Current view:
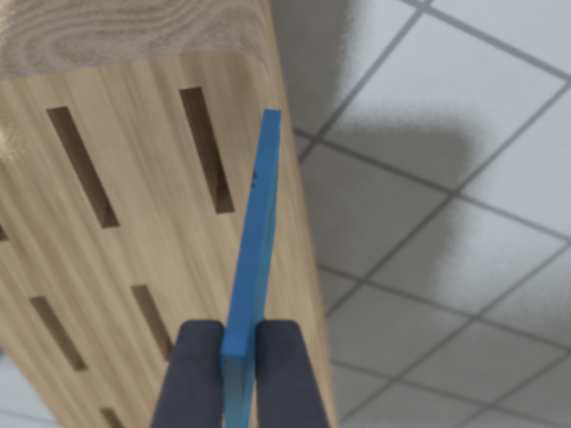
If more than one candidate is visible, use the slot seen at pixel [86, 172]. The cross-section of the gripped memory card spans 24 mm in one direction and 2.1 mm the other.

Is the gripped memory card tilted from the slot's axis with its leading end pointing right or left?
right
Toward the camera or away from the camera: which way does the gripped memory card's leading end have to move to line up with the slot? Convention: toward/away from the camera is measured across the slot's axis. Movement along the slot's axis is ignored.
away
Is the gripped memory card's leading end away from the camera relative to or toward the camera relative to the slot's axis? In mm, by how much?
toward, 9.1 mm
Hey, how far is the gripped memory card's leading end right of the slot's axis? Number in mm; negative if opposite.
25.3
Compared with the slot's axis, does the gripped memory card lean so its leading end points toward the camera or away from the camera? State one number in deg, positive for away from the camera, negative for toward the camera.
-5
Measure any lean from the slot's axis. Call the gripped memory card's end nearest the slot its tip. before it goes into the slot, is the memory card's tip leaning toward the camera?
yes
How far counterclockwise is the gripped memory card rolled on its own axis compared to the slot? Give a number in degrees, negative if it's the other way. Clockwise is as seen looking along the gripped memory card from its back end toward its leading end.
-10
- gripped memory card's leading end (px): (270, 173)
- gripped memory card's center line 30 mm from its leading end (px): (236, 394)
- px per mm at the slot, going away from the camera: 4.8
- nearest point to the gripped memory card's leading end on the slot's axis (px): (78, 204)
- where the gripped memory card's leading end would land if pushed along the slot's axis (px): (268, 141)
